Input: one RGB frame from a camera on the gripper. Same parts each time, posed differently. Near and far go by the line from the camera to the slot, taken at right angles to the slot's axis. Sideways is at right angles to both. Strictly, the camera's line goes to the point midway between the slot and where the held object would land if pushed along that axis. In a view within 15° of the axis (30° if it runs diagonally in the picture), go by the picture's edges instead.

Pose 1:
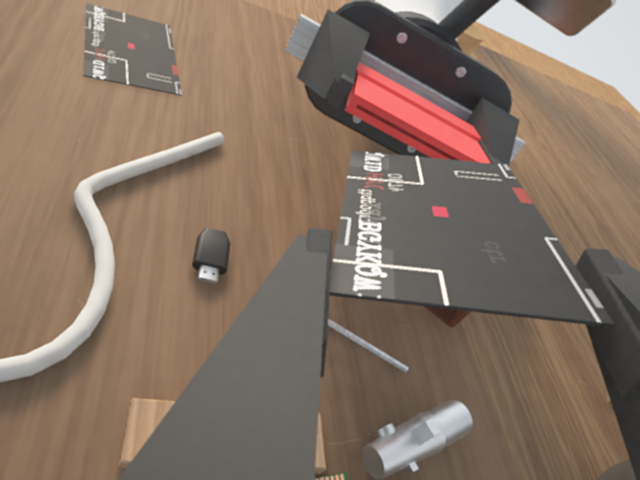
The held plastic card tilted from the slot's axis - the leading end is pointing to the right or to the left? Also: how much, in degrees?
0°

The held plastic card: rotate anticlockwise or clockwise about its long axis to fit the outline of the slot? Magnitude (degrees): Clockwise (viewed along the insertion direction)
clockwise, 24°

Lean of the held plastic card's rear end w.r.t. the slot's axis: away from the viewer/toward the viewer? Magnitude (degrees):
0°

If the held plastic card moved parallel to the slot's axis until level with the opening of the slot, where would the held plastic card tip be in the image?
(425, 148)

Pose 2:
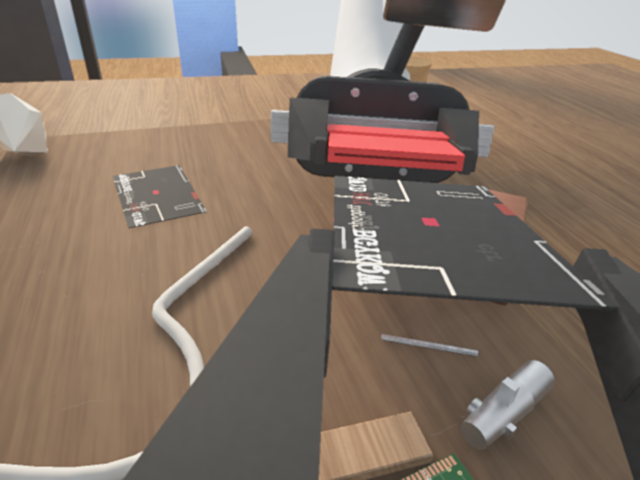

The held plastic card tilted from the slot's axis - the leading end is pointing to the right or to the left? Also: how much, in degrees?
0°

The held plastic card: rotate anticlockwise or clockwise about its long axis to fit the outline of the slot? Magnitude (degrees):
0°

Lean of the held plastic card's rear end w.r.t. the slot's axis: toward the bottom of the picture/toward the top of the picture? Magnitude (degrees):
0°

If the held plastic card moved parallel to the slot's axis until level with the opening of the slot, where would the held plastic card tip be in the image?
(395, 158)

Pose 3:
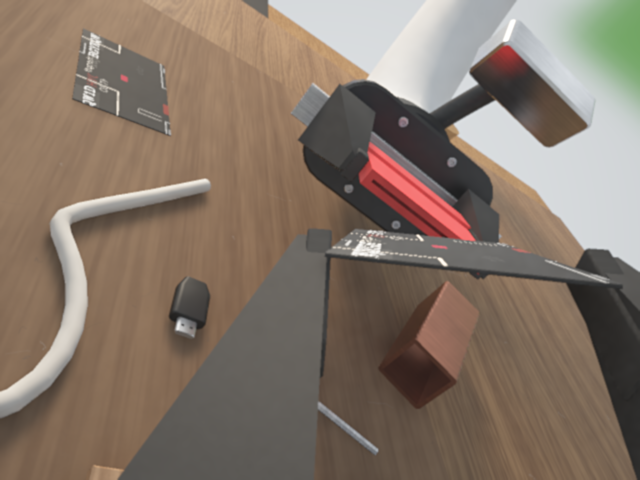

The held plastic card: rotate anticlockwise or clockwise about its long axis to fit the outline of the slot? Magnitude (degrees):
clockwise, 34°

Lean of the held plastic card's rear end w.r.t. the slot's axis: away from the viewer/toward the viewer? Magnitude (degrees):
toward, 18°

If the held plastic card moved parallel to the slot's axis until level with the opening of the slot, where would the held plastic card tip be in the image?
(425, 231)

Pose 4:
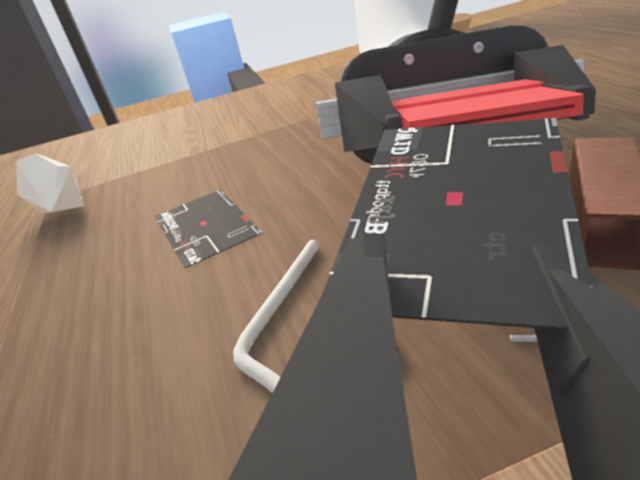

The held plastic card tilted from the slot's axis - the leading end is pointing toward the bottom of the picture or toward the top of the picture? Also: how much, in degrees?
up, 22°

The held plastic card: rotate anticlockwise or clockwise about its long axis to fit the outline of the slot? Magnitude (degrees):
0°

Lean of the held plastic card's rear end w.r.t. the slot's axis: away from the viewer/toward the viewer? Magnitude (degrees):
toward, 6°

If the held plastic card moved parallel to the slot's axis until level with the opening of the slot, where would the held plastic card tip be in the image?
(457, 120)

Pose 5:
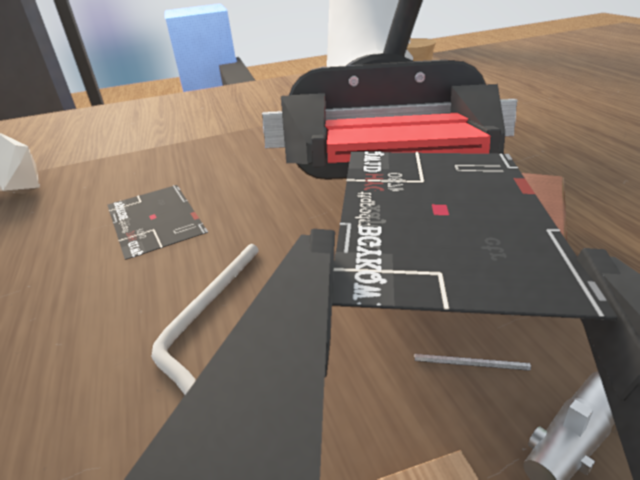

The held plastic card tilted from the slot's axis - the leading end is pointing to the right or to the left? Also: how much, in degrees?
right, 4°

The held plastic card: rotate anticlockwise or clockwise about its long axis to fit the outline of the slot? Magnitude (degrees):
anticlockwise, 2°

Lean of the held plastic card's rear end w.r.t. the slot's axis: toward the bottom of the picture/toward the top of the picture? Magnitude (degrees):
down, 9°

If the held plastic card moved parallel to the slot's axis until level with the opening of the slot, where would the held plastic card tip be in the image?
(422, 147)

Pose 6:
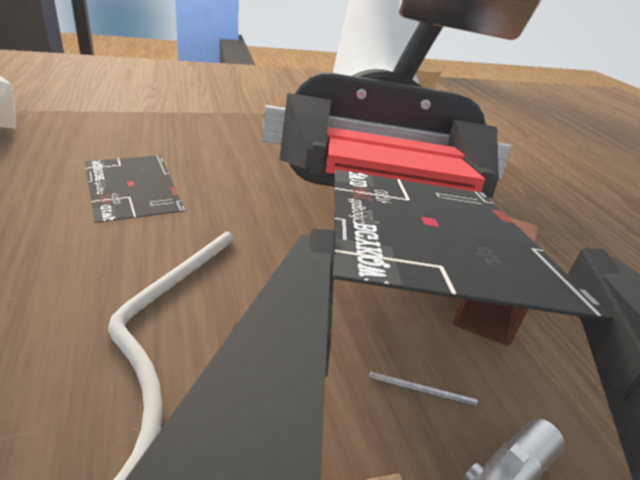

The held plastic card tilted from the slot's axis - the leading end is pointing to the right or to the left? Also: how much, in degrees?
0°

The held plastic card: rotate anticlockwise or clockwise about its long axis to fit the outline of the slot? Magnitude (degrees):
0°

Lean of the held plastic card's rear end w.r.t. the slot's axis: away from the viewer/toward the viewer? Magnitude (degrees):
0°

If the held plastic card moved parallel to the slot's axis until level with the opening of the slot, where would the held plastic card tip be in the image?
(405, 175)

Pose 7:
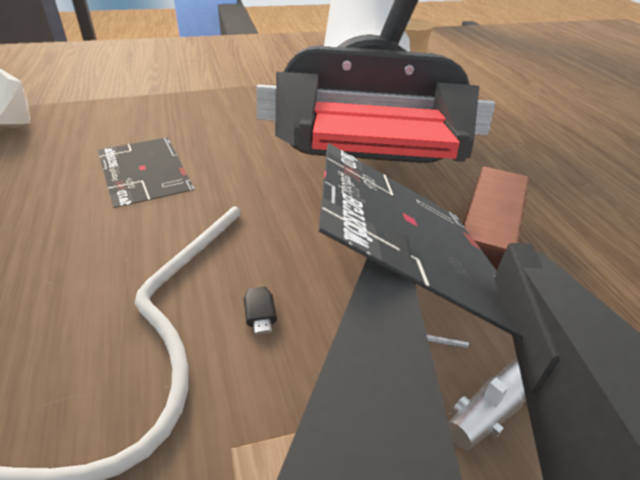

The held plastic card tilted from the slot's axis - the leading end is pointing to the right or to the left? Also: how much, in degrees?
left, 2°

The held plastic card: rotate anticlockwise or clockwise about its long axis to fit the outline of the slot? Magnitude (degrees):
anticlockwise, 26°

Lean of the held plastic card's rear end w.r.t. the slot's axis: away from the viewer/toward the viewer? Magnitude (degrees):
toward, 5°

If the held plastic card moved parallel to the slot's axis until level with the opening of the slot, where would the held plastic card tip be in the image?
(386, 156)
